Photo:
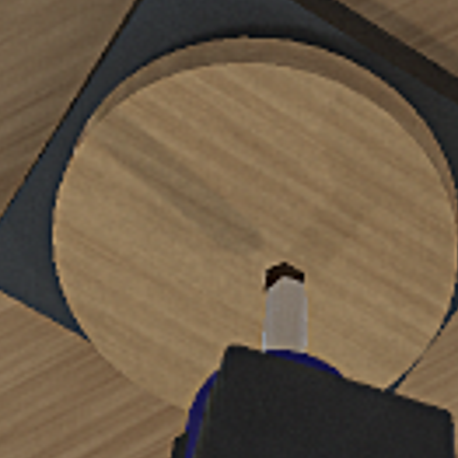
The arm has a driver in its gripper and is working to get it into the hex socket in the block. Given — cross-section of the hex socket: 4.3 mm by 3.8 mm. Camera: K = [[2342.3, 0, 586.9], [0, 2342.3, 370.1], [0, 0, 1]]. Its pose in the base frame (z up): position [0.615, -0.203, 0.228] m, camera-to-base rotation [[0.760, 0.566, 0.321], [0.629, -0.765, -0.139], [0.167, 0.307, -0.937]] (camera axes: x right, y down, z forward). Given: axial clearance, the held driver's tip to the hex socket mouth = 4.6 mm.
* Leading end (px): (287, 295)
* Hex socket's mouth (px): (283, 281)
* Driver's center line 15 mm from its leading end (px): (284, 349)
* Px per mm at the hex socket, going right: 10.5
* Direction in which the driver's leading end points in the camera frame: [-0.10, -0.35, 0.93]
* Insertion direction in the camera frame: [-0.03, -0.49, 0.87]
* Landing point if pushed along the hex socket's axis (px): (291, 272)
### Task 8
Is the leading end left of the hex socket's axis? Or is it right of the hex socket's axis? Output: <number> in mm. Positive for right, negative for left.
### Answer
0.6
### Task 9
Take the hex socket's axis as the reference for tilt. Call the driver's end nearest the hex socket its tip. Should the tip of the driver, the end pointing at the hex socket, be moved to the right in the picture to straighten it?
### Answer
Yes
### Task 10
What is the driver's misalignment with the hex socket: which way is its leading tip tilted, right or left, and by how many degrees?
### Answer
Left, 1.9 degrees
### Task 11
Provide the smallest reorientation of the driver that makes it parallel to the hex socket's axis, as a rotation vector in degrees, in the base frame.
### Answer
[9, 3, 0]
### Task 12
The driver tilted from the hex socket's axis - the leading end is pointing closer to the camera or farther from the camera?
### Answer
Farther
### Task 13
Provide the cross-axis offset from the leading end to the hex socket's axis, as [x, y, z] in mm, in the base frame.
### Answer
[0.0, -1.2, -0.3]
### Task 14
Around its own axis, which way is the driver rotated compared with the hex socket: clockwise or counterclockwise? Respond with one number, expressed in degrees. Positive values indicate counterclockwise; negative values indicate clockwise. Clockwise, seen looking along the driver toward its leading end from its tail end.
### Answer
14.1
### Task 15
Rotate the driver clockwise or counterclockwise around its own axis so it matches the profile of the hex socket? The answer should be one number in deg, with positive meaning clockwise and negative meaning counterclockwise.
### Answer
14.1
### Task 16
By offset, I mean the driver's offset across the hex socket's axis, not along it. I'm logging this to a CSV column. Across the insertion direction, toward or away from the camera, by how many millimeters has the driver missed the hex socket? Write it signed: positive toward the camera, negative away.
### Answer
1.1
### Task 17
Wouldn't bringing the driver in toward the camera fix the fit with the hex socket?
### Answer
No
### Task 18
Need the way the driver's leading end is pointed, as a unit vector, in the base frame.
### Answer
[0.03, 0.08, -1.00]
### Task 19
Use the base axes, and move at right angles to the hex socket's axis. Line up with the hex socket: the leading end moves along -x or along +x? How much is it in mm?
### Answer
0.0 mm
